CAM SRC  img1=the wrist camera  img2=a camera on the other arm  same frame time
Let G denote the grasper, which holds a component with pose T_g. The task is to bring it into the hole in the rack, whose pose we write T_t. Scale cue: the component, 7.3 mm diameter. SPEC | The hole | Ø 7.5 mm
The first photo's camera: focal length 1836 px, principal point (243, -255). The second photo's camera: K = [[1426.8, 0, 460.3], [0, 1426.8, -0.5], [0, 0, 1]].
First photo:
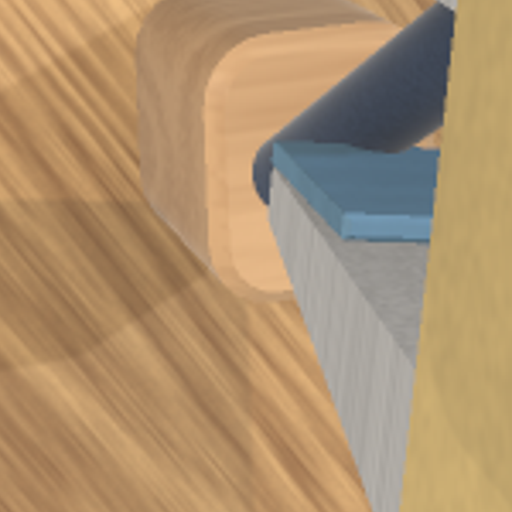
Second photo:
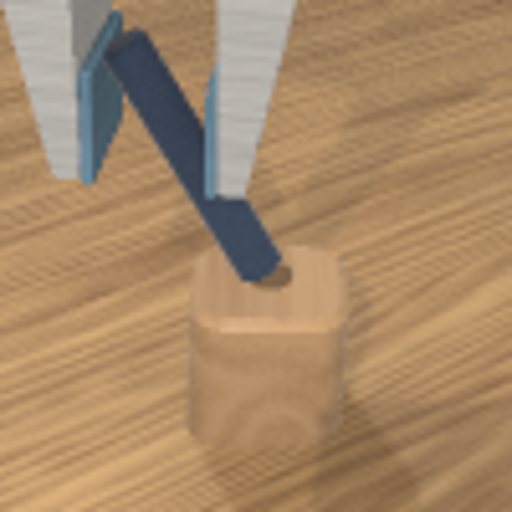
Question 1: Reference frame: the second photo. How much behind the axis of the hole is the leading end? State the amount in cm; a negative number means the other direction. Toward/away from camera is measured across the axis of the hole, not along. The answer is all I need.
-0.8
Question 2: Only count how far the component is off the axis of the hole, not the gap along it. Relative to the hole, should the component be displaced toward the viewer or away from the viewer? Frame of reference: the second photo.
Away from the viewer
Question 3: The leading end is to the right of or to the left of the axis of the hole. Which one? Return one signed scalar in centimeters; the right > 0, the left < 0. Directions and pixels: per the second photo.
-0.1
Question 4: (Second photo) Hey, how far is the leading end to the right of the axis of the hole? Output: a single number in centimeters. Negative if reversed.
-0.1
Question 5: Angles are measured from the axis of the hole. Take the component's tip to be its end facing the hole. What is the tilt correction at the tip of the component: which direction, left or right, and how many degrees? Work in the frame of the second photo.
Left, 30°
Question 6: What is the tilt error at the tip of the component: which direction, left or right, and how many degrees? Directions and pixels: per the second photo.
Right, 30°
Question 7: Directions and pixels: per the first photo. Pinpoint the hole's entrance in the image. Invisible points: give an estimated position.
(343, 162)
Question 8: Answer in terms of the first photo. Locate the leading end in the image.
(288, 178)
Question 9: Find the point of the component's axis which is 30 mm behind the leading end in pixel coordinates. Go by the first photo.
(429, 72)
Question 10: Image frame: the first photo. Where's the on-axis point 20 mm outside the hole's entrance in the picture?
(437, 230)
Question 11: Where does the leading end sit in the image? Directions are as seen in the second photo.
(262, 270)
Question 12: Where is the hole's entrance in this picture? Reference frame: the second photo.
(270, 275)
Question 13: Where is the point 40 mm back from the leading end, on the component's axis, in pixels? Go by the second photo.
(131, 56)
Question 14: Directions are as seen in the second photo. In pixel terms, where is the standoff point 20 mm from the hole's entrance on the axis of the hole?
(276, 168)
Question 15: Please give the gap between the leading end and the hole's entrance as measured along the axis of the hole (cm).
0.6 cm
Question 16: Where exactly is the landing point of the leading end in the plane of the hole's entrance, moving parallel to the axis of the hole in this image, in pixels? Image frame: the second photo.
(260, 304)
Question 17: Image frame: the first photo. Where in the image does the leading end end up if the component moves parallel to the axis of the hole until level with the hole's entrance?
(263, 157)
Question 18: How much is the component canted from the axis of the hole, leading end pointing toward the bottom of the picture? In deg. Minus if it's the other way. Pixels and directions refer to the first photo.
30
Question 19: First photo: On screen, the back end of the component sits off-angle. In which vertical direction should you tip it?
Down
